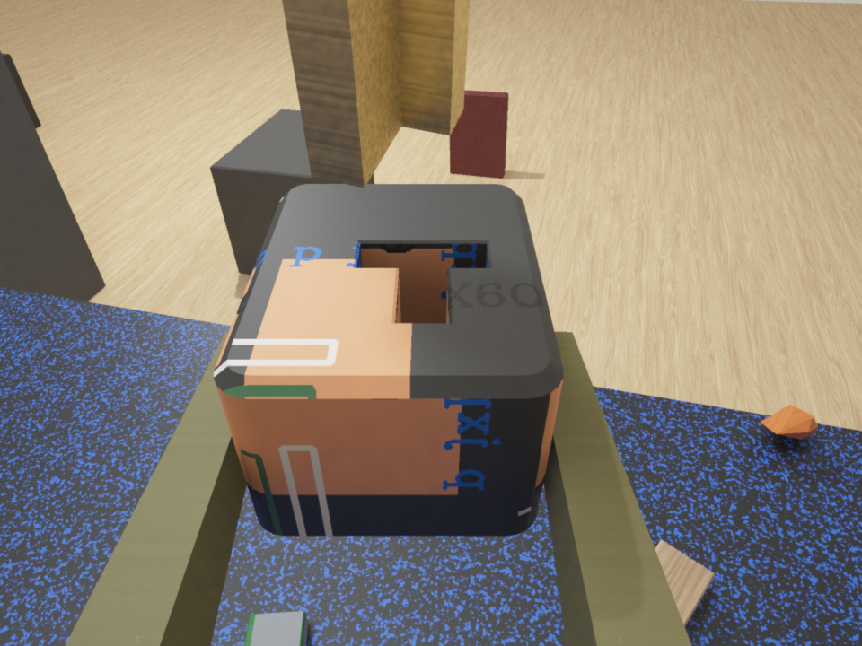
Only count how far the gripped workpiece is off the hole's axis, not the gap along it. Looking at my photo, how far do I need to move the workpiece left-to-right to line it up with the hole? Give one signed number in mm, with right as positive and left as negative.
+5.8 mm
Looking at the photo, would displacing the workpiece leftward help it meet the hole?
No
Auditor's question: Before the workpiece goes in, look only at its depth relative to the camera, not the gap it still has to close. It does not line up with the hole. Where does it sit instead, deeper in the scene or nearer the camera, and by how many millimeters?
Deeper in the scene, 1.1 mm
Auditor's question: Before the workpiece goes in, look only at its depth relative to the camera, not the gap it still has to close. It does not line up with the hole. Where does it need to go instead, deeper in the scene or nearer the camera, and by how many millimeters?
Nearer the camera, 1.1 mm
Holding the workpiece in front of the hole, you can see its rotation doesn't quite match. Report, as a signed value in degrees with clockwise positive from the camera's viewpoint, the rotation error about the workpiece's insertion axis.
+17.4 degrees
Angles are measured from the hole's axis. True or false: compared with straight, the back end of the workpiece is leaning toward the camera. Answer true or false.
true
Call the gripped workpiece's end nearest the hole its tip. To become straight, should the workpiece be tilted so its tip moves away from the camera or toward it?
It should be tilted so its tip moves toward the camera.
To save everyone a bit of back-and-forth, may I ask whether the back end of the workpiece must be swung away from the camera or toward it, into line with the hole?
Away
